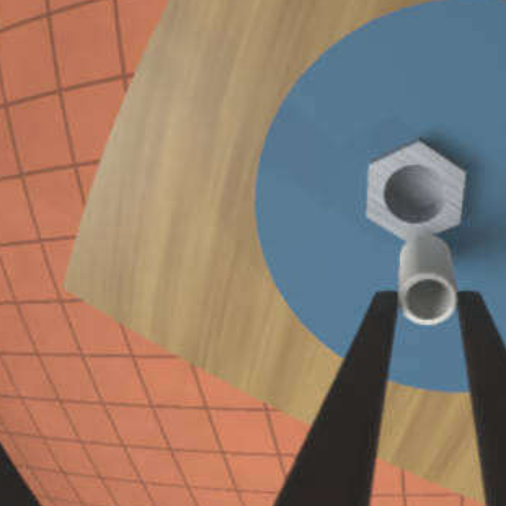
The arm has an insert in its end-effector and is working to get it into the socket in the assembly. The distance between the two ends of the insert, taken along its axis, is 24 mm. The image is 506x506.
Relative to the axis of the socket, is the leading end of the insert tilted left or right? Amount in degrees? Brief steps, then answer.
Leading end at (425, 258)
20 mm back along its center line: (427, 292)
If it were straight, that would be at (425, 295)
The difference has a component of 1.9 px right
At about 4.21 px/mm, that's 1.9 / 4.21 = 0.5 mm
Its rear end leans asin(0.5 / 20) = 1° that way, so its leading end points left
=> Left, 1°

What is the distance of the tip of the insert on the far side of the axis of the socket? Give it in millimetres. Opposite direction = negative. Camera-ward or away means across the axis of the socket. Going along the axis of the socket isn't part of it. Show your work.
Leading end at (425, 258), socket at (415, 194)
Gap along the axis ≈ 2.0 mm
Pushed straight in, it lands at (425, 255)
Its miss has a component of 60.2 px farther from the camera
Scale that way ≈ 3.45 px/mm
Offset = 60.2 / 3.45 = 17.4 mm
=> +17.4

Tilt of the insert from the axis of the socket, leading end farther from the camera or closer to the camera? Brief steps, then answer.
Leading end at (425, 258)
20 mm back along its center line: (427, 292)
If it were straight, that would be at (425, 295)
The difference has a component of 3.3 px closer to the camera
At about 3.64 px/mm, that's 3.3 / 3.64 = 0.9 mm
Its rear end leans asin(0.9 / 20) = 3° that way, so its leading end points farther from the camera
=> Farther
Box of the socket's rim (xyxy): [383, 164, 446, 223]
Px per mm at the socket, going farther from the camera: 3.6
